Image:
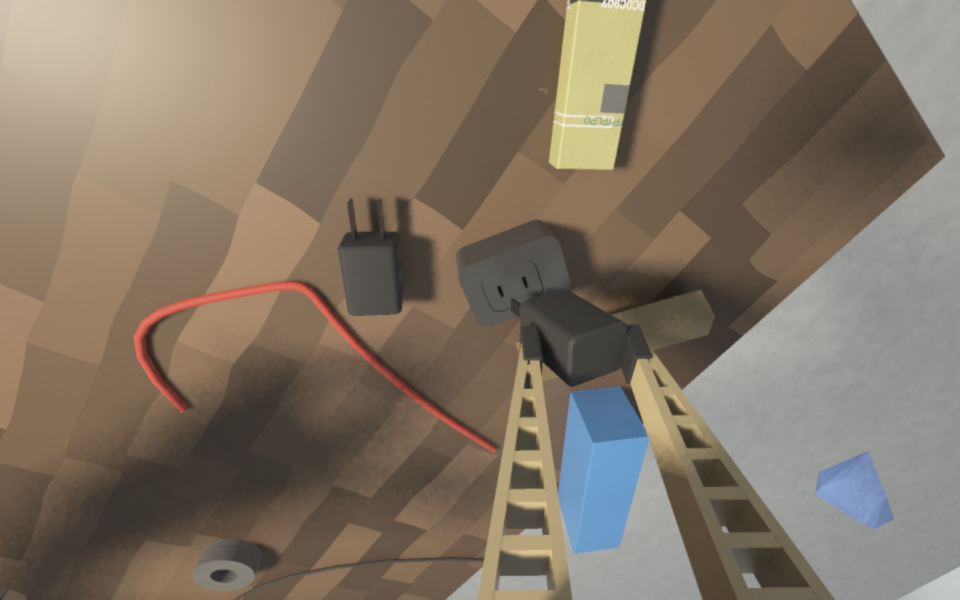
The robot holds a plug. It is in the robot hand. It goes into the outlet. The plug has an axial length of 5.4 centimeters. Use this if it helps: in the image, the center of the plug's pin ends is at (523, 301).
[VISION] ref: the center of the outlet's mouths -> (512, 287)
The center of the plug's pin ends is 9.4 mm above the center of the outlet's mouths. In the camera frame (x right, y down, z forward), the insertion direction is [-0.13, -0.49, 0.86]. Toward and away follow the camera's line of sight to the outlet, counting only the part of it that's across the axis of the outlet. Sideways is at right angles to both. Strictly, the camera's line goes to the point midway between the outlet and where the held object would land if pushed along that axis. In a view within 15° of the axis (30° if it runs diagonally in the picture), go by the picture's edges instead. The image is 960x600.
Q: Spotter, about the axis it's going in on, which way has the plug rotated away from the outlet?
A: Clockwise

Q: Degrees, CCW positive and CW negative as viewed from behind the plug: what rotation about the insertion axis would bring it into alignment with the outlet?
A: 18.2°

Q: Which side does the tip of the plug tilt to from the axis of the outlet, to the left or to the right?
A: Left

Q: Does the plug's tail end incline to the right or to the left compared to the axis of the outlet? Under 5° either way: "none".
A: Right

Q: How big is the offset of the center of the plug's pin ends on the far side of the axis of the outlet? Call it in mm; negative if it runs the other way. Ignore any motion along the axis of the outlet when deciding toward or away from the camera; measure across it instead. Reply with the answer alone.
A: 3.9

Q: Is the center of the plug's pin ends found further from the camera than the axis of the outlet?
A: Yes
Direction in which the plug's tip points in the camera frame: [-0.43, -0.36, 0.83]
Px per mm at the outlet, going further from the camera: 1.8
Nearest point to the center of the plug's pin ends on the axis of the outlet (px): (516, 296)
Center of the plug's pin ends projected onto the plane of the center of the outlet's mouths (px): (519, 291)
